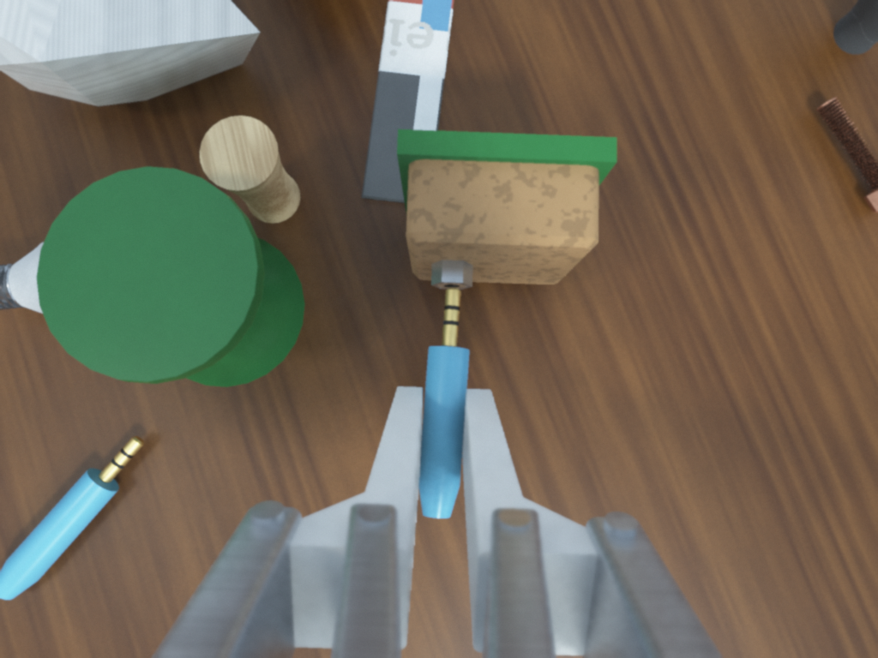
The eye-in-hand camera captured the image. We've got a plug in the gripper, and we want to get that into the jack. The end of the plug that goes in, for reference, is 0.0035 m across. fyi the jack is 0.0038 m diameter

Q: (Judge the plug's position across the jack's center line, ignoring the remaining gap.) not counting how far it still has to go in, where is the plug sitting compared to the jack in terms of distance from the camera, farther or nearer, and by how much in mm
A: nearer, 3.1 mm
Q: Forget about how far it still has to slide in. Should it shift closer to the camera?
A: No
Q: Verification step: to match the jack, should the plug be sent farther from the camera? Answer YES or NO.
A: YES
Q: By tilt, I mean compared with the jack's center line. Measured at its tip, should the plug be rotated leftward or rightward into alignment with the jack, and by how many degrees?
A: Leftward, 2°
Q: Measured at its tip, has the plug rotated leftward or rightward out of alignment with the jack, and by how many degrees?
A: Rightward, 2°
